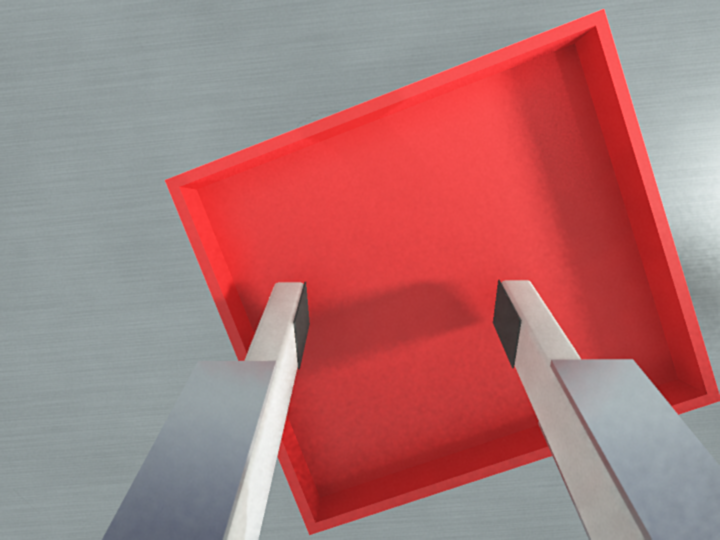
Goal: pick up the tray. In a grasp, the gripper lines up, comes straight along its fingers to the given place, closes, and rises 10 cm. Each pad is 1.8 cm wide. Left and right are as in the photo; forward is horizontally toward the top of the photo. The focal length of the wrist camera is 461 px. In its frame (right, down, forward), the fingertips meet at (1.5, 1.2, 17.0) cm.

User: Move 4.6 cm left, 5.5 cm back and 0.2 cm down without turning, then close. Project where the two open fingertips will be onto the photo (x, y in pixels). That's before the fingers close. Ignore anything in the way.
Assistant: (194, 439) and (370, 439)

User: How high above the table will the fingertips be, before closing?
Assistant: 1.0 cm

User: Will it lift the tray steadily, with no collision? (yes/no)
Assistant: yes

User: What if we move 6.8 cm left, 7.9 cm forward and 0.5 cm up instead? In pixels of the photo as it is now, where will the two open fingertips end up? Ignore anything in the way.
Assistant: (106, 79) and (305, 75)

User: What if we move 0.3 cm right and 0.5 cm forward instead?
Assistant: (314, 289) and (502, 288)
